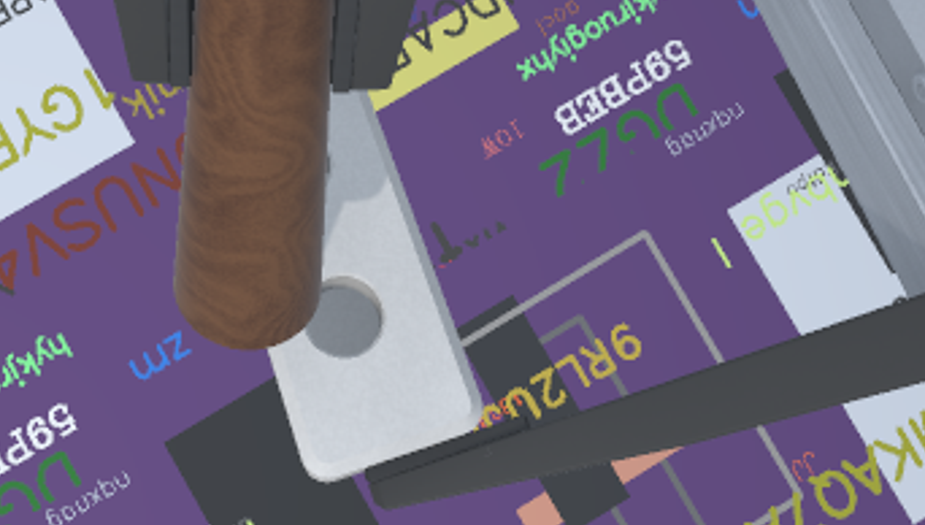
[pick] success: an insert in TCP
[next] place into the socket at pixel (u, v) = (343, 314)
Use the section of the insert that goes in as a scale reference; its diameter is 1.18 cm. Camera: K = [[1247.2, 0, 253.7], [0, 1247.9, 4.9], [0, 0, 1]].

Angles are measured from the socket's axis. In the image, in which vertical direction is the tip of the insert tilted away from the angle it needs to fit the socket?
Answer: Down

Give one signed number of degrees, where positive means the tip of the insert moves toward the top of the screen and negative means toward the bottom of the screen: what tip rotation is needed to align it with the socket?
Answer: 21

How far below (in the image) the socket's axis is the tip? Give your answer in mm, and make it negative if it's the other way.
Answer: 2
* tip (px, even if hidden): (245, 319)
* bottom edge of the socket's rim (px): (344, 354)
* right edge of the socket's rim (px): (382, 314)
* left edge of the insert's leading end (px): (213, 318)
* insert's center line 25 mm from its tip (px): (251, 223)
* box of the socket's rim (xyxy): [304, 275, 382, 354]
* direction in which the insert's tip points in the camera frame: [-0.04, 0.69, 0.72]

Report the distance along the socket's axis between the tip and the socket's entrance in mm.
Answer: Unclear when looking along the axis: probably 2 to 23 mm. A look from the side would settle it.
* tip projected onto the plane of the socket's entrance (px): (247, 326)
